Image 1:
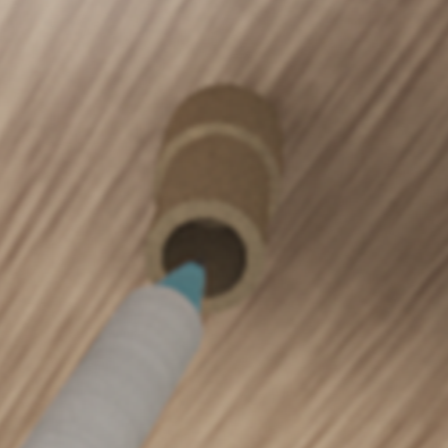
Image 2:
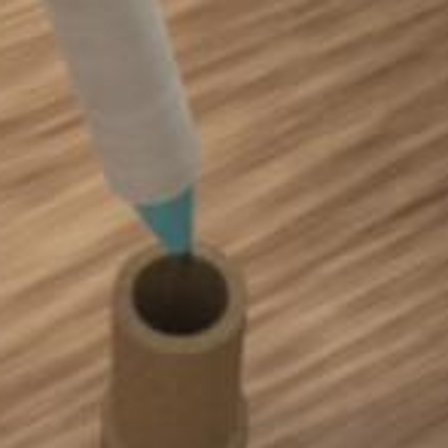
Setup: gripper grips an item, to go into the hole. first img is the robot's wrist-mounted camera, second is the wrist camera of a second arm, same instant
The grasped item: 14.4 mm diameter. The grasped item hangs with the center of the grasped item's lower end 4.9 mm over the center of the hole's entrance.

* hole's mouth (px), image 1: [204, 258]
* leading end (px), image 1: [202, 259]
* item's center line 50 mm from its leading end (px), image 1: [106, 409]
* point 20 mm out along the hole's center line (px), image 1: [196, 306]
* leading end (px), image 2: [186, 267]
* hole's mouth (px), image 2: [180, 294]
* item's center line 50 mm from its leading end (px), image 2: [114, 43]
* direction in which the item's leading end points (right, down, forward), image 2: [0.18, 0.74, 0.64]
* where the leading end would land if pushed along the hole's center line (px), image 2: [185, 285]
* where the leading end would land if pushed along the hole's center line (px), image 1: [204, 248]
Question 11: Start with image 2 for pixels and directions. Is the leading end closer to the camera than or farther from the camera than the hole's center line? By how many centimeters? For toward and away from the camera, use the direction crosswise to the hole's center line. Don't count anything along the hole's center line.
farther, 0.17 cm
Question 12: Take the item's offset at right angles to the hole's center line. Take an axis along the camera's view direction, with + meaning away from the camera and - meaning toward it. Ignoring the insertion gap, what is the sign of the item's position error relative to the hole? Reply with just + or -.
+
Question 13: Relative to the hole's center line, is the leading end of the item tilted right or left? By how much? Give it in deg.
right, 13°
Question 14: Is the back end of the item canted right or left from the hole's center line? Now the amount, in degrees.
left, 13°
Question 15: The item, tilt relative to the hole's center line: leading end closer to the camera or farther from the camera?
closer
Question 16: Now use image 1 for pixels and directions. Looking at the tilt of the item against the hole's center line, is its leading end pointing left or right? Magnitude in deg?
right, 12°
